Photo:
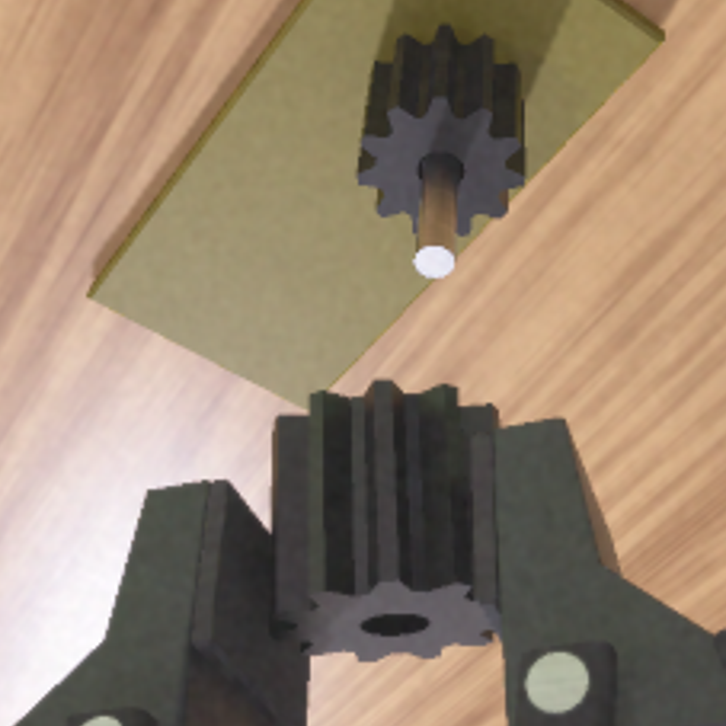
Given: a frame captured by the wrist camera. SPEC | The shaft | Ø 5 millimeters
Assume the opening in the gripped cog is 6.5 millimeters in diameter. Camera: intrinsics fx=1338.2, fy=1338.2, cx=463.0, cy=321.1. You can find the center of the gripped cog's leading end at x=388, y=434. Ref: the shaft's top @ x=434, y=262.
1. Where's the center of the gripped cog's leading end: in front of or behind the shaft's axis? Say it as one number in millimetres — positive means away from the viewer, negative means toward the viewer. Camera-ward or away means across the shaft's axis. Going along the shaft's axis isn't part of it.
-9.1
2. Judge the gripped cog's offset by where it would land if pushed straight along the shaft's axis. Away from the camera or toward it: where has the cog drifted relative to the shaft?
Toward it
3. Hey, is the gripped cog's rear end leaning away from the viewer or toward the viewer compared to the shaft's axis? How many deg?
18 deg away
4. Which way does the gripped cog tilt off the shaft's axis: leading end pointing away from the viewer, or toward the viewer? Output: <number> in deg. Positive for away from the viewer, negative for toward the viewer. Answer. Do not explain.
-18
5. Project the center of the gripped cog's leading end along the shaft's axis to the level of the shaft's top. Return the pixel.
x=410, y=200
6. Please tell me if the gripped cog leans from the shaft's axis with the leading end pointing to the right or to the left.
left
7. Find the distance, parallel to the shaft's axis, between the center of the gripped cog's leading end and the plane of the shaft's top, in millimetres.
38.6 mm
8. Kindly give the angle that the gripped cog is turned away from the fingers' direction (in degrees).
9
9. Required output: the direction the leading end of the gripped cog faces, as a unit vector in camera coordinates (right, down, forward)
[-0.06, -0.86, 0.51]
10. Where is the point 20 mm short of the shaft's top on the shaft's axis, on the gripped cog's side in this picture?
x=427, y=373
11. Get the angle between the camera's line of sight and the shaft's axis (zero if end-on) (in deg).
39
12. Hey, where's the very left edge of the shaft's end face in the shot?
x=414, y=260
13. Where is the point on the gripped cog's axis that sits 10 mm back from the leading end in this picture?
x=391, y=530
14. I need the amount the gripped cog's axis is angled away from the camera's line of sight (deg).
64
